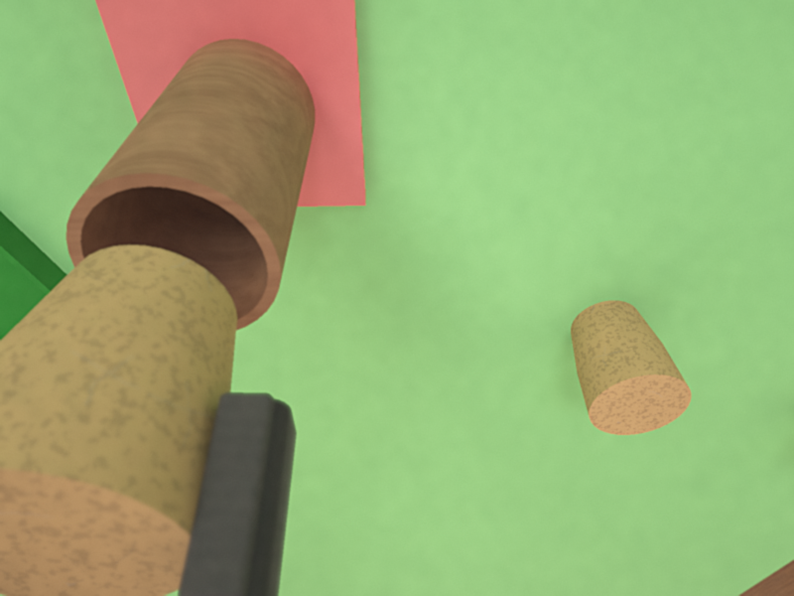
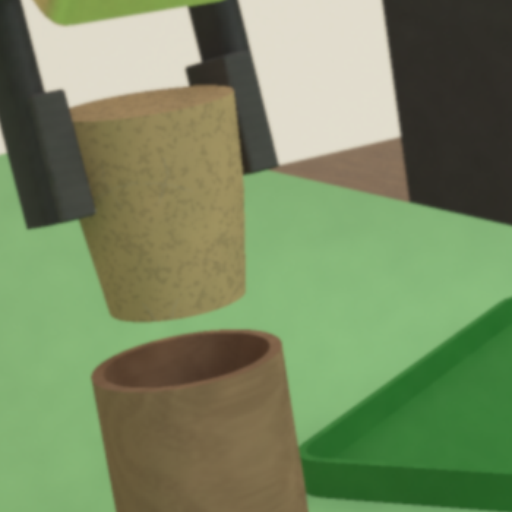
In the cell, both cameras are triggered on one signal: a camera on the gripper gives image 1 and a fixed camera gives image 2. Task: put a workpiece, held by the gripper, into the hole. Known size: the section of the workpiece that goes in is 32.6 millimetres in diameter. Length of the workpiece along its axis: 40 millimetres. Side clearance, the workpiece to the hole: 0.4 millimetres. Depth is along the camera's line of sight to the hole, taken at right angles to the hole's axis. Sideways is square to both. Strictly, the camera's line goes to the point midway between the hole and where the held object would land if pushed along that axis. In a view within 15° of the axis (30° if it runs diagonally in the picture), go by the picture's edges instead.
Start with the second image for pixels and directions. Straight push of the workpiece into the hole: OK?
Yes. It's lined up and straight, so guide it straight in.
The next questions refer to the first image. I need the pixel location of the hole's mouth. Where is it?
(177, 265)
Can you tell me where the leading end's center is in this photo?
(155, 309)
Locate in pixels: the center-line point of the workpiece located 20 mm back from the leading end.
(112, 405)
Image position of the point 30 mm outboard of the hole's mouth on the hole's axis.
(119, 393)
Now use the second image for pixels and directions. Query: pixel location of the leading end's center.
(178, 300)
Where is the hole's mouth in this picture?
(187, 358)
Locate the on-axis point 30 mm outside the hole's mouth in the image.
(162, 214)
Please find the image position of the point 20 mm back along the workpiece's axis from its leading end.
(161, 204)
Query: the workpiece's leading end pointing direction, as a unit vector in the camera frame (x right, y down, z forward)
[0.12, 0.97, 0.22]
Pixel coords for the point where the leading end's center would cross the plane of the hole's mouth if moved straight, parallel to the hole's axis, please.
(188, 358)
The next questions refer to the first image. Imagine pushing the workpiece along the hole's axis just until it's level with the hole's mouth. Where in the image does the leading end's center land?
(176, 265)
